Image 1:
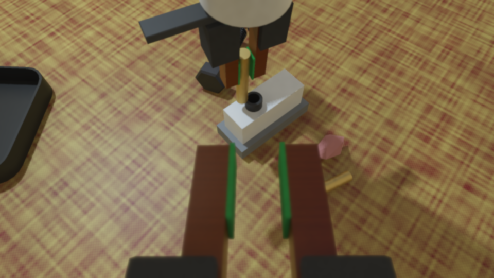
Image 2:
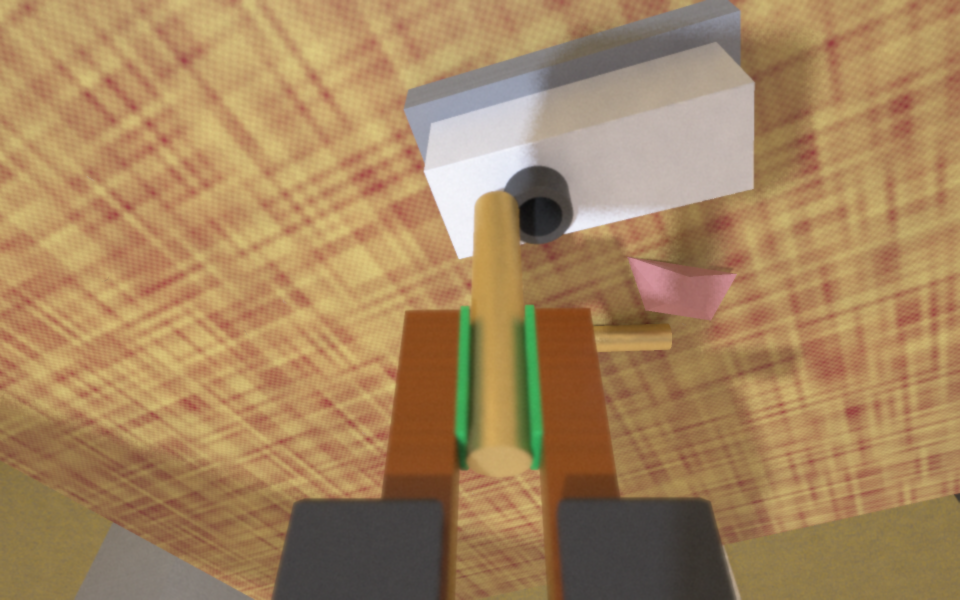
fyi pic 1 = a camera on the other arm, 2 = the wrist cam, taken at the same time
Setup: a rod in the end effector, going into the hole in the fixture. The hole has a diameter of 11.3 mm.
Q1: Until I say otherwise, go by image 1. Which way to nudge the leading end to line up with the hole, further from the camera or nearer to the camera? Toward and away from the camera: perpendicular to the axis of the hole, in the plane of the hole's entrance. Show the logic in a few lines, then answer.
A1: Image 1: leading end at (241, 99), hole at (253, 98)
Image 2: leading end at (496, 208), hole at (539, 217)
Let g be the gap along the axis, d the offset away from image 1's camera, and s the offset to the right in image 1
s ≈ -10.6 mm
In image 1 it looks -1.0 mm out along the axis: 0.6 g + 0.8 d + 0.02 s = -1.0
In image 2 it looks -3.5 mm out along the axis: 0.55 g - 0.7 d + 0.46 s = -3.5
Solving: g = 0.6 mm, d = -1.5 mm
So: Further
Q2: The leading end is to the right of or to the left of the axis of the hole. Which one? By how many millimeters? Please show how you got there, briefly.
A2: Leading end at (241, 99), hole at (253, 98)
Gap along the axis ≈ 0.7 mm
Pushed straight in, it lands at (241, 99)
Its miss has a component of 11.8 px to the left
Scale that way ≈ 1.11 px/mm
Offset = 11.8 / 1.11 = 10.6 mm
So: 10.6 mm left
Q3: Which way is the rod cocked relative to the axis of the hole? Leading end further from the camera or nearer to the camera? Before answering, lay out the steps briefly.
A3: If it were straight, the rod would be seen about 37° from end-on
It's seen about 31° from end-on
Its rear end leans 37 - 31 = 6° nearer to the camera, so its leading end points further from the camera
So: Further
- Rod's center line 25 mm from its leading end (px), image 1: (242, 83)
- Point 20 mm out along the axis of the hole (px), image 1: (253, 84)
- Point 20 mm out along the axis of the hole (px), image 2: (546, 268)
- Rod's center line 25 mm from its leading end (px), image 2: (497, 284)
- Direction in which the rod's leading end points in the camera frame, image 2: [0.01, -0.74, 0.68]
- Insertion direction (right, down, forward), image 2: [0.00, -0.65, 0.76]
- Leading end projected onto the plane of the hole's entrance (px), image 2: (495, 207)
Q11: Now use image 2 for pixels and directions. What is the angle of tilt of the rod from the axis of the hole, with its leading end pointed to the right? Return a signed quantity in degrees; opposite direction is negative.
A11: 1
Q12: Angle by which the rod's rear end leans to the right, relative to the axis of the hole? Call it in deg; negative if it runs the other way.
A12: -1
